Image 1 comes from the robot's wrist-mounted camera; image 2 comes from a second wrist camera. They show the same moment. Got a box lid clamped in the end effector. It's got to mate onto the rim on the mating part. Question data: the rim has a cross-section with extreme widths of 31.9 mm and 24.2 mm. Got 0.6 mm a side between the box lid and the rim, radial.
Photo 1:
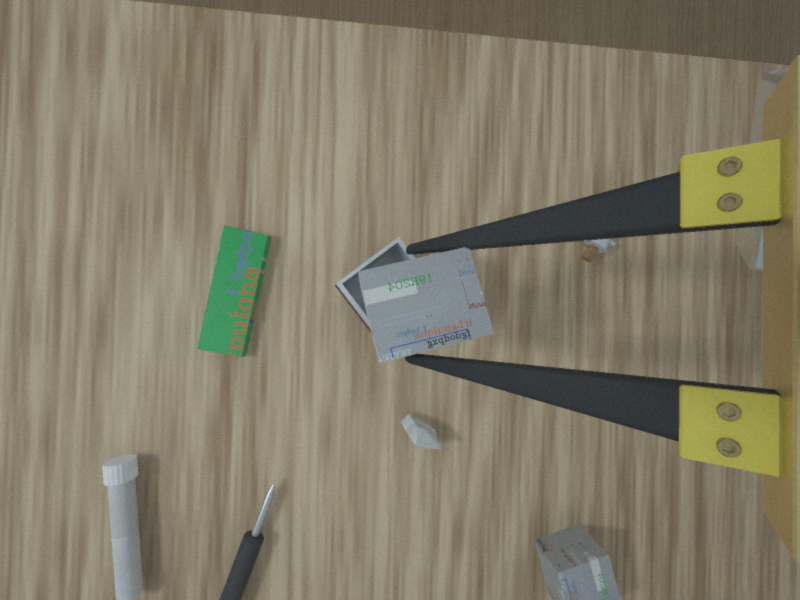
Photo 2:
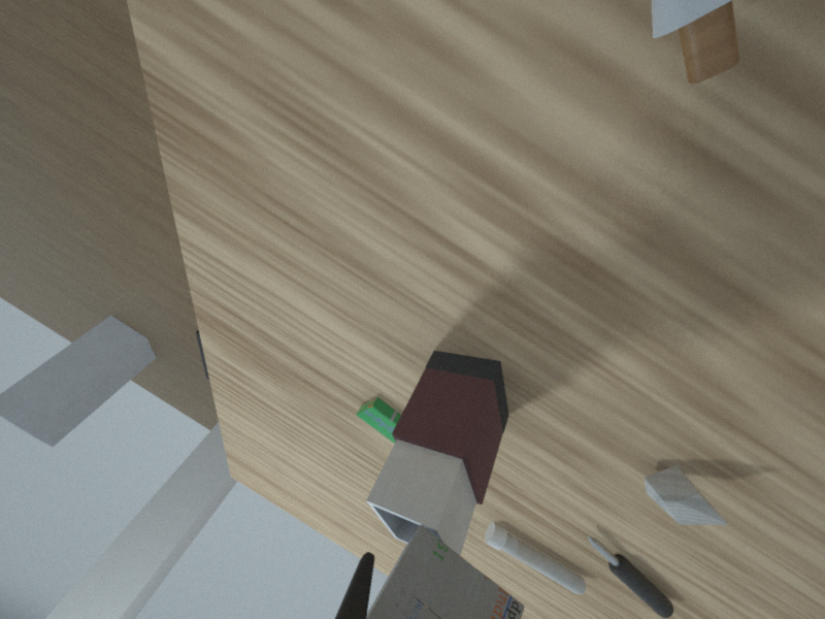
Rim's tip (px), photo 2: (413, 534)
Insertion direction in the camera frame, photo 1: [-0.09, 0.01, 1.00]
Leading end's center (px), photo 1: (415, 312)
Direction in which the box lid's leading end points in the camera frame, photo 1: [-0.08, 0.16, 0.98]
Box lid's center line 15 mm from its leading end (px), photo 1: (421, 307)
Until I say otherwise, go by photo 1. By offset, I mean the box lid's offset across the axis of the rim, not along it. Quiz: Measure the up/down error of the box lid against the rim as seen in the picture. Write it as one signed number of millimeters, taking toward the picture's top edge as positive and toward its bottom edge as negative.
-11.7 mm
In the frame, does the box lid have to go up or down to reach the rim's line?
It has to go up in the frame.
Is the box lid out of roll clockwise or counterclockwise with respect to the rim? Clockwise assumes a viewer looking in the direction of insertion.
Clockwise
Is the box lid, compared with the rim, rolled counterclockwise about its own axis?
No
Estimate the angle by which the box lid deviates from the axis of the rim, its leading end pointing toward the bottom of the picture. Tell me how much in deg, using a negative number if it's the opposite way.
8.7
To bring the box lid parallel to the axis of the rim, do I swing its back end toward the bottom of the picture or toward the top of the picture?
Down
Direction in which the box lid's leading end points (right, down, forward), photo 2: [0.54, -0.58, 0.61]
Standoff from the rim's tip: 5.1 mm
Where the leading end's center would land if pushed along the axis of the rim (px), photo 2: (459, 553)
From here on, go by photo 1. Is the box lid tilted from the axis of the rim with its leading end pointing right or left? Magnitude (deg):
Right, 0.8°
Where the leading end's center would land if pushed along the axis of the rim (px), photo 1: (414, 312)
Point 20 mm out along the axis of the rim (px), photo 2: (384, 607)
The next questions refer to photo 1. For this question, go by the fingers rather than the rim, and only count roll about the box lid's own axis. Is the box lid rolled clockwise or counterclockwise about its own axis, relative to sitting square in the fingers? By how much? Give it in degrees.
Counterclockwise, 14.0°
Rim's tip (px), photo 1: (385, 283)
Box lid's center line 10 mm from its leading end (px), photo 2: (436, 610)
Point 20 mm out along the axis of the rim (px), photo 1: (389, 280)
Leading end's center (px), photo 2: (453, 572)
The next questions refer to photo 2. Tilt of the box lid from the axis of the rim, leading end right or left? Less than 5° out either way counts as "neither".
Right
